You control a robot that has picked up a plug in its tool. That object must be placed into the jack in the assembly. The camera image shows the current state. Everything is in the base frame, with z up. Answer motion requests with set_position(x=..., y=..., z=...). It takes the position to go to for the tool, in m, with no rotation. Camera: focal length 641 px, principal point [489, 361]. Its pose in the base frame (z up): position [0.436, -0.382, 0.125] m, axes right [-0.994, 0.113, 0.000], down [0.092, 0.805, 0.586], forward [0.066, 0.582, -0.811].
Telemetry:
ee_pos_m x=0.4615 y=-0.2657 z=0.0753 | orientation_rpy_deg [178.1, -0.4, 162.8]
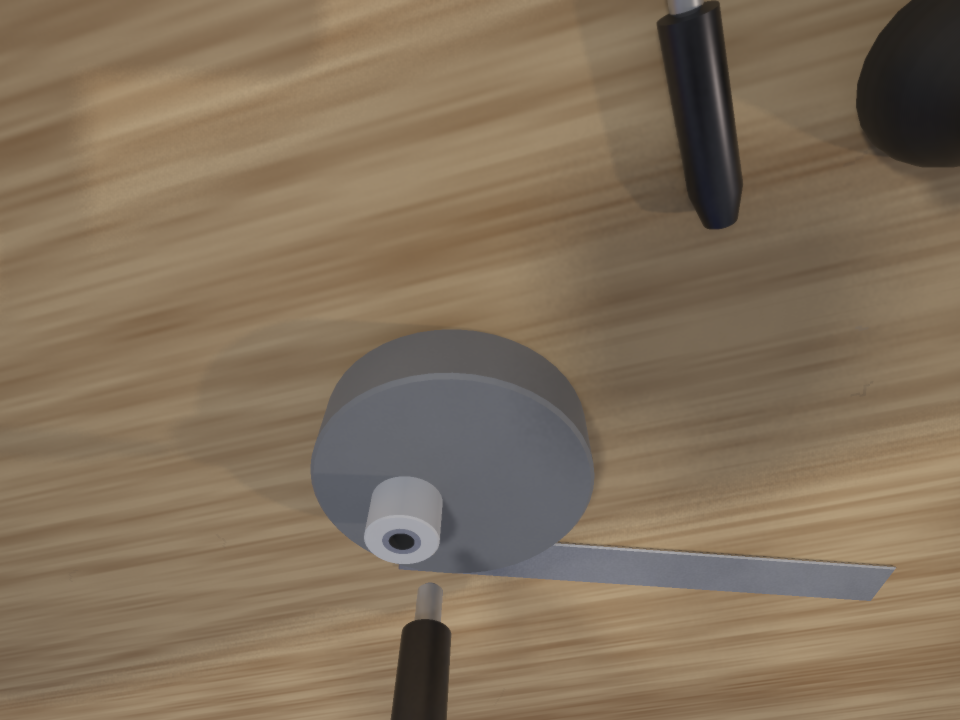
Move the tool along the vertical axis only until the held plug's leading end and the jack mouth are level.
set_position(x=0.4615, y=-0.2657, z=0.0656)
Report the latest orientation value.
[178.1, -0.4, 162.8]
